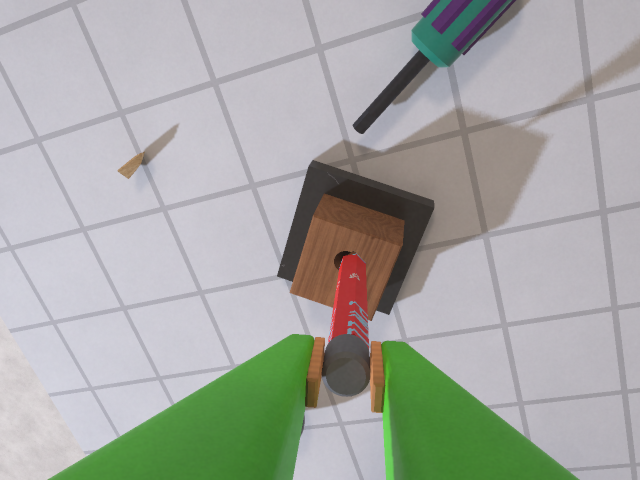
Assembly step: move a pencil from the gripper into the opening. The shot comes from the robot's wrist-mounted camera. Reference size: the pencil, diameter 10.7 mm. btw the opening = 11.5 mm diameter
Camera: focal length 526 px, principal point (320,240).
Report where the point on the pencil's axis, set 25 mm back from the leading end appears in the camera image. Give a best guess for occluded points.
(352,266)

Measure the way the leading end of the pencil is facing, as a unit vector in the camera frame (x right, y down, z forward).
[0.08, -0.20, 0.98]

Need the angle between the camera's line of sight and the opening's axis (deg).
28

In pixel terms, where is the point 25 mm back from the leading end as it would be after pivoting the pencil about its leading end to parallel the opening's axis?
(346,279)

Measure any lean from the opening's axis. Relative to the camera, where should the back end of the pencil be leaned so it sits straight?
Away from the camera

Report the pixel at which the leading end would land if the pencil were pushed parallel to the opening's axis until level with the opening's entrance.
(354,247)

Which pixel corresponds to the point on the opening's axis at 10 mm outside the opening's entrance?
(343,272)

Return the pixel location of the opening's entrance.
(346,262)

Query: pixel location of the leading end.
(353,252)

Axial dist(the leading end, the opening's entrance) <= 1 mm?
no

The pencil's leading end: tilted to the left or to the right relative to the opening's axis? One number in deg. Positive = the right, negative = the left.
-2

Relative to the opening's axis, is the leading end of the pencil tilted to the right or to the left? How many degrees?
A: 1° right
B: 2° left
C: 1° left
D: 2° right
B

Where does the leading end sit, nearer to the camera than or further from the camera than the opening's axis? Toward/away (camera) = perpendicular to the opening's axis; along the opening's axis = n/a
nearer
